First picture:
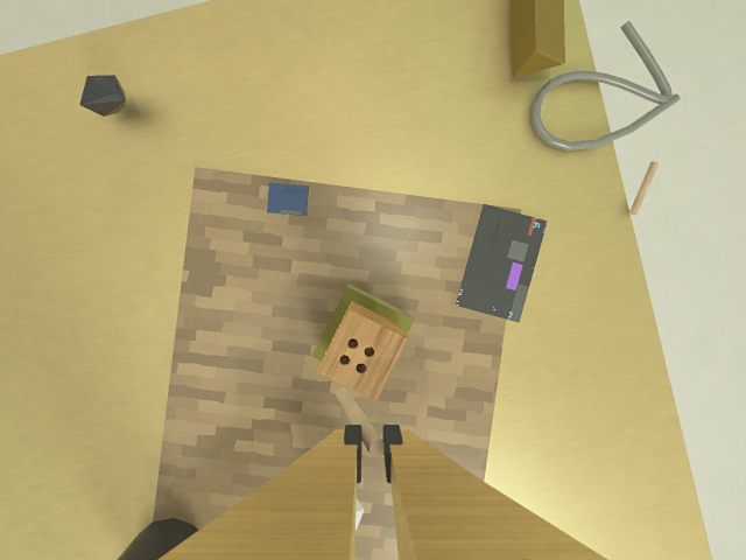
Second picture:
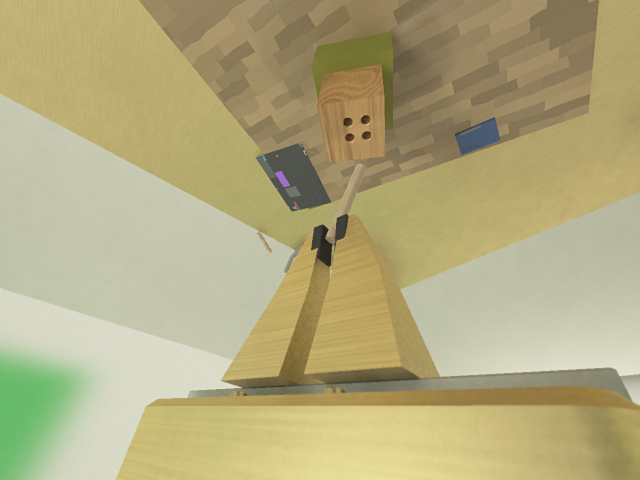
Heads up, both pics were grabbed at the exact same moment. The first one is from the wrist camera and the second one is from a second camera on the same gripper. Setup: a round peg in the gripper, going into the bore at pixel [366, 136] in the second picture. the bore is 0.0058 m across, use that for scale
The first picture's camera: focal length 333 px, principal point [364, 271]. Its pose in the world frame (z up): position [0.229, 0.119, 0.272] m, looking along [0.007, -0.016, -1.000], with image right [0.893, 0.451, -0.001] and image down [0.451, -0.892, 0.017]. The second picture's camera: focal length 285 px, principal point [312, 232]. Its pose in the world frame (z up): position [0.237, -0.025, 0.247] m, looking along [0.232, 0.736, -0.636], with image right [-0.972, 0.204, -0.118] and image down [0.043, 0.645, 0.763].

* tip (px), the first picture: [342, 393]
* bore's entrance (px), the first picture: [352, 343]
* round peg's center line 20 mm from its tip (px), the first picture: [355, 414]
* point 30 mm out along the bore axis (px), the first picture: [350, 358]
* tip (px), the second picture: [361, 167]
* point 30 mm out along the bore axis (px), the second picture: [366, 165]
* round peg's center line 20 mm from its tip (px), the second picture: [348, 197]
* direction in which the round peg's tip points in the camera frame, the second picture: [0.37, -0.81, 0.45]
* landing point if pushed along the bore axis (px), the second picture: [361, 120]
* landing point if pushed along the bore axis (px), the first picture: [347, 362]

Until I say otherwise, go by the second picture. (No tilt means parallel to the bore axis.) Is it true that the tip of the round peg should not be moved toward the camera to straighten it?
Yes

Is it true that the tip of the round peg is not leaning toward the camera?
No

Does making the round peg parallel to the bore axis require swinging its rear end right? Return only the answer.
yes

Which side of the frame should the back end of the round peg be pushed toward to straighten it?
Right

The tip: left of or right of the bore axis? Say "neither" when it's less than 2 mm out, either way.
left

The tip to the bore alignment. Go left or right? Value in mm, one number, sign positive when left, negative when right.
-3.0

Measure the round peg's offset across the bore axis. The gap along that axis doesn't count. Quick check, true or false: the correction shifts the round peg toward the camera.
False

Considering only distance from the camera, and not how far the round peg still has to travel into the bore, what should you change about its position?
Move it farther from the camera

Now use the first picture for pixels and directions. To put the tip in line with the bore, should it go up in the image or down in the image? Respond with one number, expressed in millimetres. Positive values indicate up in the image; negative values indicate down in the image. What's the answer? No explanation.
+10.9
